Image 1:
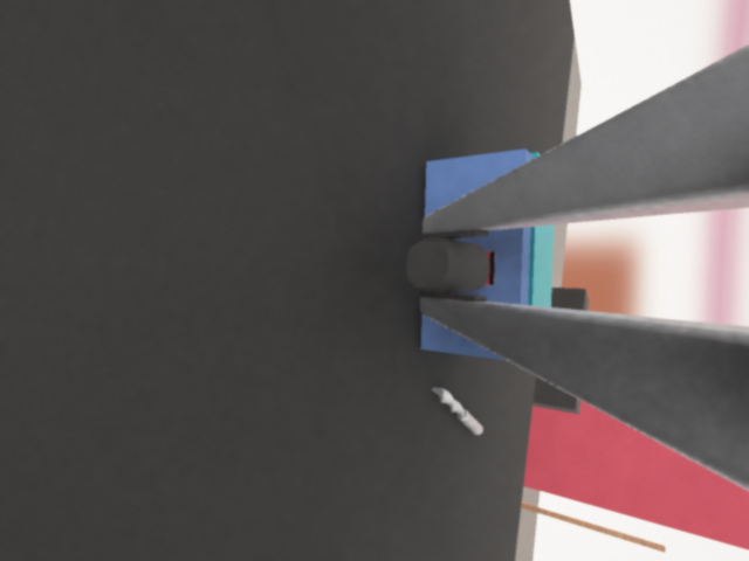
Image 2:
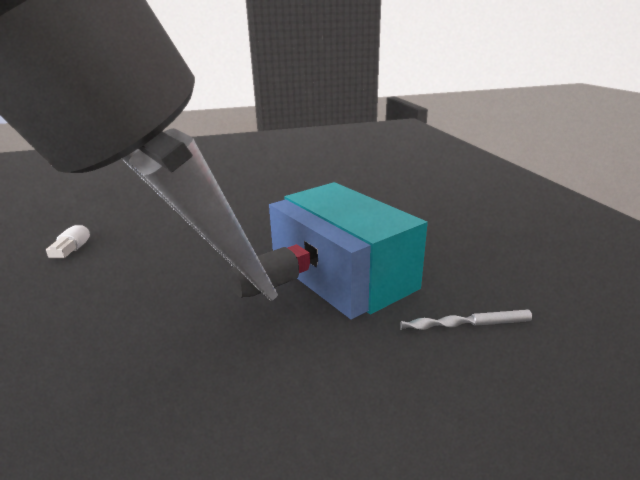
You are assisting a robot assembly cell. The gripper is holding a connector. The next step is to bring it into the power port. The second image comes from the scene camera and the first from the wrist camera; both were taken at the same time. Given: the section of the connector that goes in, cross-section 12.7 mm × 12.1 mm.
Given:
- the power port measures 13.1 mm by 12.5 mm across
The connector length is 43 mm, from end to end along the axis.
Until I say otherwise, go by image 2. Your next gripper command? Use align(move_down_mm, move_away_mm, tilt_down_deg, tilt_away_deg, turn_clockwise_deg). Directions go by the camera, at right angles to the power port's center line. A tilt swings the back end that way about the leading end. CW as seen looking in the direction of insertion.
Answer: align(0.0, 0.0, 0, 0, 0)
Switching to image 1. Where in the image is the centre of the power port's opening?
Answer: (478, 268)
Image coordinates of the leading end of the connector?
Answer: (474, 267)
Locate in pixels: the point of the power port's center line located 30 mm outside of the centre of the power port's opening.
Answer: (450, 266)
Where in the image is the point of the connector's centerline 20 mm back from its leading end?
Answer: (455, 266)
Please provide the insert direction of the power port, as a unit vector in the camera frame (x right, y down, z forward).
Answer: [0.54, 0.00, 0.84]
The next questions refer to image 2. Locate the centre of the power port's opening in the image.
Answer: (311, 254)
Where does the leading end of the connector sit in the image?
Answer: (303, 257)
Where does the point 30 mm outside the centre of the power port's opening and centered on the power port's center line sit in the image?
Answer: (265, 271)
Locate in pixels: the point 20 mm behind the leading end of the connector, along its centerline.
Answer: (273, 269)
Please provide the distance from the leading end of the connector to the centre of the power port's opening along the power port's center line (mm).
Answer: 5
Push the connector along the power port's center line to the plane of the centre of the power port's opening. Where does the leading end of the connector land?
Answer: (311, 254)
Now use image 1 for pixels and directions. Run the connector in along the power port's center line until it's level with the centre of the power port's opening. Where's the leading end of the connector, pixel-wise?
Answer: (478, 268)
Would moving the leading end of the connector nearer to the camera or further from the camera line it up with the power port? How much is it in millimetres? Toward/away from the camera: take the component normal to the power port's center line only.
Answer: 0 mm
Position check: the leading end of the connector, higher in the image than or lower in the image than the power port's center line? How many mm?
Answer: 0 mm
